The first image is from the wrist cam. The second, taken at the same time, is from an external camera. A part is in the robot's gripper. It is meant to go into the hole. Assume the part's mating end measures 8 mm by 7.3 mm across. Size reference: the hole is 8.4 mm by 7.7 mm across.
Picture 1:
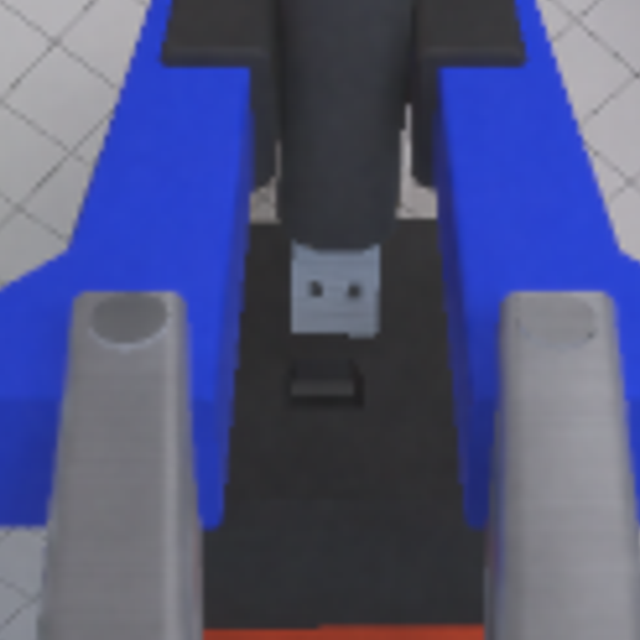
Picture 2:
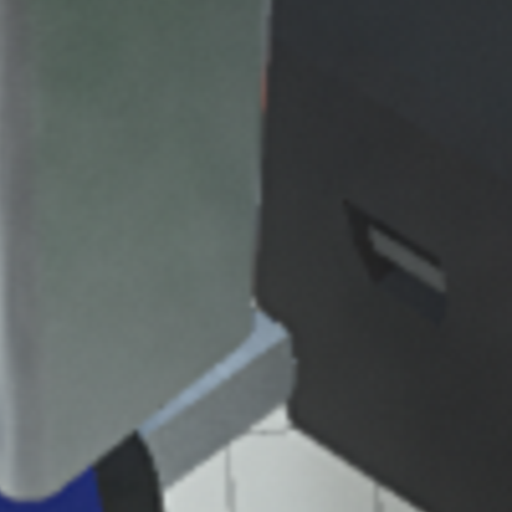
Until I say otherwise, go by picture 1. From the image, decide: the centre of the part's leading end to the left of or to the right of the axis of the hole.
right
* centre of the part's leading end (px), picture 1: (333, 309)
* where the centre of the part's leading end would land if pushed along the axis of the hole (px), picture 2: (380, 232)
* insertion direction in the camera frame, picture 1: [0.00, 0.88, 0.48]
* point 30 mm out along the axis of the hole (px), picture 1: (320, 130)

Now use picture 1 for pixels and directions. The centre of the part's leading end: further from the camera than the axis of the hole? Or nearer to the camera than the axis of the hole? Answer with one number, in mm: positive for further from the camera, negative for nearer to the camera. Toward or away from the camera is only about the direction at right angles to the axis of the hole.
-2.7

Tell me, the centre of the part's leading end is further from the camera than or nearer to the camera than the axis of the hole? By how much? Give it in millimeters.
2.7 mm nearer
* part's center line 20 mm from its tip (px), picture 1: (340, 141)
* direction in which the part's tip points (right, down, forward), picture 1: [-0.03, 0.84, 0.54]

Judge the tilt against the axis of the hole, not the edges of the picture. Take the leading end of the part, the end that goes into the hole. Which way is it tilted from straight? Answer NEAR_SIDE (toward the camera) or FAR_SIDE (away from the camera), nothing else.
FAR_SIDE

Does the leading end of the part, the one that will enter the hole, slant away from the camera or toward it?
away
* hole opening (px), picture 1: (323, 382)
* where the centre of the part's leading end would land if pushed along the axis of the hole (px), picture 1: (334, 400)
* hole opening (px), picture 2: (399, 267)
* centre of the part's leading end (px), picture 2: (252, 338)

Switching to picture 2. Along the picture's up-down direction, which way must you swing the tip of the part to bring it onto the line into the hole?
Upward

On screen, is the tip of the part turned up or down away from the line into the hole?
down
